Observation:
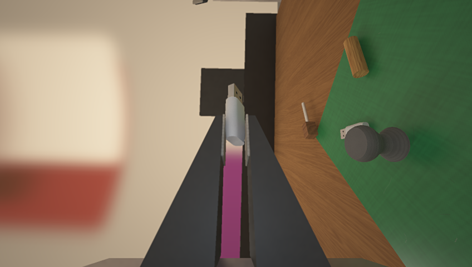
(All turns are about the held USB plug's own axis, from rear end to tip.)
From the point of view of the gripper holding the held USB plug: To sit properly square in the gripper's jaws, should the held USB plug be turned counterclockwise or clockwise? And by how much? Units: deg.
Clockwise, 28°
